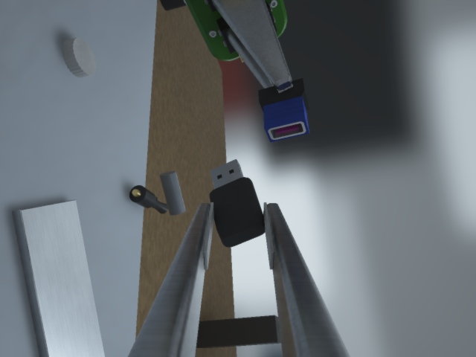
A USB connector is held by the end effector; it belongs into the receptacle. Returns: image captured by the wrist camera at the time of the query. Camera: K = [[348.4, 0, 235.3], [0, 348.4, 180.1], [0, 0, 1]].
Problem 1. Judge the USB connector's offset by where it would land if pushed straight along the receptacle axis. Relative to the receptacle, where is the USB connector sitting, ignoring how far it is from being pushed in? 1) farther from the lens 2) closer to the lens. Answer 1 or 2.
1
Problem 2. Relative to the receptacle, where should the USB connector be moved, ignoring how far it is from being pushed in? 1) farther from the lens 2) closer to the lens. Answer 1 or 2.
2
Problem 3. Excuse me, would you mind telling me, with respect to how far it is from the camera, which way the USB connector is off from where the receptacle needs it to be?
Too far from the camera
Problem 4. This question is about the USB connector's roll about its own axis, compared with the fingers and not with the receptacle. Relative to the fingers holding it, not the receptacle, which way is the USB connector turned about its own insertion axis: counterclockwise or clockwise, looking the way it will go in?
Counterclockwise
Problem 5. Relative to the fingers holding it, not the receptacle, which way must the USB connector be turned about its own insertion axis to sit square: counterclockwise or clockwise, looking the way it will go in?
Clockwise
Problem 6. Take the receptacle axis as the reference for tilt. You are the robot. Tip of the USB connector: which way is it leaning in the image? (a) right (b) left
b
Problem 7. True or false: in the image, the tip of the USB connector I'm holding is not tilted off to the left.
False
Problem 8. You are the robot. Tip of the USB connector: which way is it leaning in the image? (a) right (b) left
b
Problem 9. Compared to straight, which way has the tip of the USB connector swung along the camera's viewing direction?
Away from the camera
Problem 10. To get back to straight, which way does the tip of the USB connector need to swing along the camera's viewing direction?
Toward the camera
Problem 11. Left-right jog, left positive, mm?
-25.8 mm
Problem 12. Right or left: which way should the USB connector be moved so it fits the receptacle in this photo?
right
